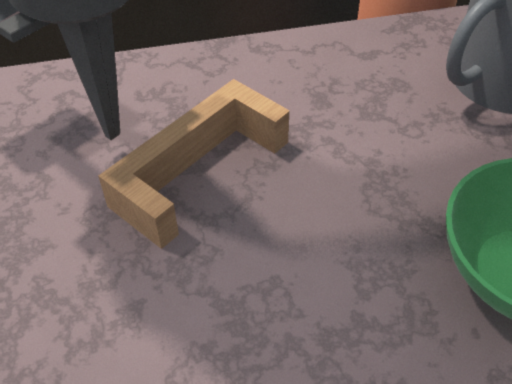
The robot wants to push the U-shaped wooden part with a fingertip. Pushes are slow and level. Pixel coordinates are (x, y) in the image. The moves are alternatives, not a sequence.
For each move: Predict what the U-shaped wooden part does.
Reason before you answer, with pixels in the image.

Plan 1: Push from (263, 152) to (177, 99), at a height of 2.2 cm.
Center of mass: (190, 151)
Looking along the push, its line passes 2.7 cm right of the center of mass.
Pushing on the right turns it counterclockwise.
Answer: It slides, and turns counterclockwise by about 30° (seen from above).

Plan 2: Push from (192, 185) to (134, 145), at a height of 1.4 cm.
Center of mass: (190, 151)
Looking along the push, its line passes 2.0 cm left of the center of mass.
Pushing on the left turns it clockwise.
Answer: It slides, and turns clockwise by about 25° (seen from above).

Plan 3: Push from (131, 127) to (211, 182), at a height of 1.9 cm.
Center of mass: (190, 151)
Looking along the push, its line passes 1.3 cm right of the center of mass.
Pushing on the right turns it counterclockwise.
Answer: It slides, and turns counterclockwise by about 35° (seen from above).

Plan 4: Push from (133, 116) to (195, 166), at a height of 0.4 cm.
Center of mass: (190, 151)
Looking along the push, its line passes 0.1 cm right of the center of mass.
That leaves almost no lever to turn it.
Answer: It slides along with almost no turn.

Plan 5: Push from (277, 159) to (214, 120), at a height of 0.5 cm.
Center of mass: (190, 151)
Looking along the push, its line passes 4.1 cm right of the center of mass.
Pushing on the right turns it counterclockwise.
Answer: It slides, and turns counterclockwise by about 15° (seen from above).
